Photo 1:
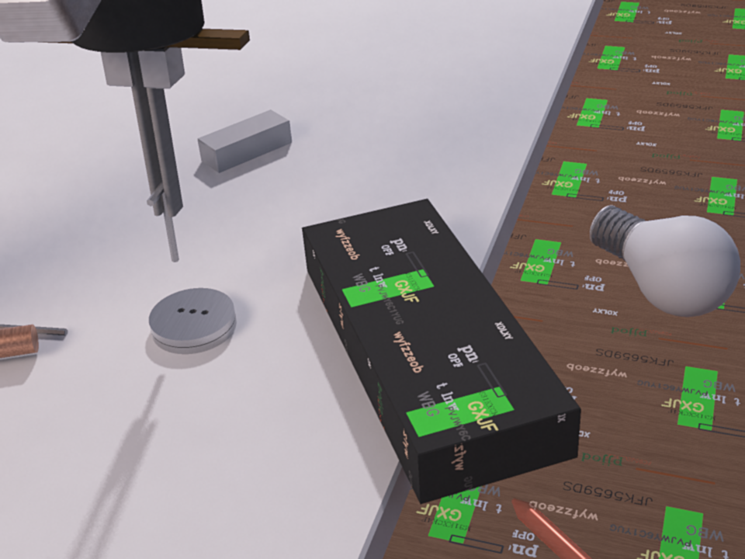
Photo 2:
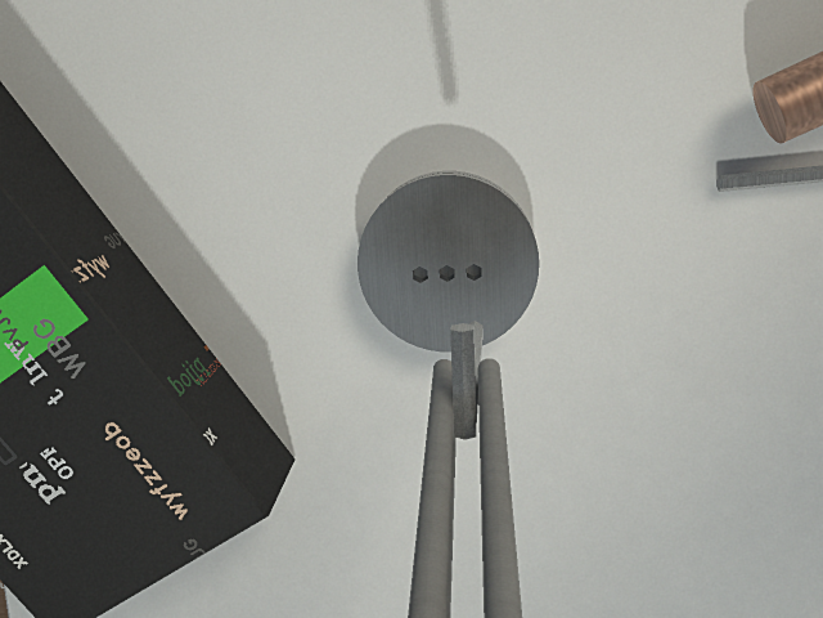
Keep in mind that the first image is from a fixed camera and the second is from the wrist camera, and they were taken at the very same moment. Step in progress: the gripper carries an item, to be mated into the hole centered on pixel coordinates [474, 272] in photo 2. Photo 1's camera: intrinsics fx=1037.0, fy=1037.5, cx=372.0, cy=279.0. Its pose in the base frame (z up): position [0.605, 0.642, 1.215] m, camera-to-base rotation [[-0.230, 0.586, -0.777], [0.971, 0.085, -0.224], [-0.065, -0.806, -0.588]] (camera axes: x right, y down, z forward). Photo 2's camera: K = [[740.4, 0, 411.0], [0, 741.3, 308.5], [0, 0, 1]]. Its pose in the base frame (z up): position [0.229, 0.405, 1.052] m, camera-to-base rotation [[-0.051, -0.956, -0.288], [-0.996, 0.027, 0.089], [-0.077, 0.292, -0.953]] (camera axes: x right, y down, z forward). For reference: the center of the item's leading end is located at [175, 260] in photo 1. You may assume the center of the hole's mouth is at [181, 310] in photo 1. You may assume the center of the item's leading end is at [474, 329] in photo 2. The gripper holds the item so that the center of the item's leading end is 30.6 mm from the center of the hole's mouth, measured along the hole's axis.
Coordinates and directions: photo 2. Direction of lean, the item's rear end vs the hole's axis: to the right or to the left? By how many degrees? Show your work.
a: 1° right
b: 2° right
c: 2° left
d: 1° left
Tip at [474, 329]
50 mm back along its center line: [464, 427]
If it were straight, that would be at [476, 425]
The difference has a component of 11.4 px to the left
At about 6.07 px/mm, that's 11.4 / 6.07 = 1.9 mm
Its rear end leans asin(1.9 / 50) = 2° that way, so its tip points to the right
Answer: c

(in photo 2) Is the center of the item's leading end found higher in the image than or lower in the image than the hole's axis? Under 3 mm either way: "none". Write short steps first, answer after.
Tip at [474, 329], hole at [474, 272]
Gap along the axis ≈ 30.6 mm
Pushed straight in, it lands at [474, 292]
Its miss has a component of 20.5 px toward the bottom of the picture
Scale that way ≈ 3.61 px/mm
Offset = 20.5 / 3.61 = 5.7 mm
Answer: lower

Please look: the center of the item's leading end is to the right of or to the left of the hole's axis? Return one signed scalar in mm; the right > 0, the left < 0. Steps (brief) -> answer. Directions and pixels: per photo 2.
Tip at [474, 329], hole at [474, 272]
Gap along the axis ≈ 30.6 mm
Pushed straight in, it lands at [474, 292]
Its miss has a component of 0.7 px to the right
Scale that way ≈ 3.75 px/mm
Offset = 0.7 / 3.75 = 0.2 mm
Answer: 0.2

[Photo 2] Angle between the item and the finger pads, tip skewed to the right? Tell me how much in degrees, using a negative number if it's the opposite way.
2
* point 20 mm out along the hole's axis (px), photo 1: [174, 282]
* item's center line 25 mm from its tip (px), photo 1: [169, 223]
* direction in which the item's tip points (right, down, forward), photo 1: [0.03, 0.81, 0.59]
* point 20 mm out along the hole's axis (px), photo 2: [474, 292]
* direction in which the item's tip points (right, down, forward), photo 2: [0.11, -0.30, 0.95]
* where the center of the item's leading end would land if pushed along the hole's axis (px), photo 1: [184, 304]

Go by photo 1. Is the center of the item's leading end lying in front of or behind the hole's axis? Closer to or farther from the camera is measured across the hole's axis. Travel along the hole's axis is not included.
behind
